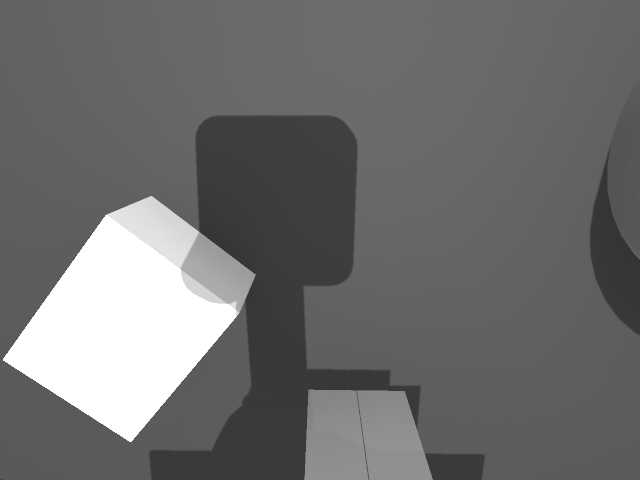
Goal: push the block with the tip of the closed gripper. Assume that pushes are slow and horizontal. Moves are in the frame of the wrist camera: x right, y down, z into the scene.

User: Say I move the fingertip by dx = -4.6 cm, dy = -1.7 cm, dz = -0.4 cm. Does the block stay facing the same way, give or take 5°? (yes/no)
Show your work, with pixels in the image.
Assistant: The push goes from (355, 410) to (169, 349).
In the image, it goes mostly left.
The center of mass is at (141, 313).
The push's line passes below the center of mass.
Pushing left, below the center of mass, turns it clockwise.
Answer: no
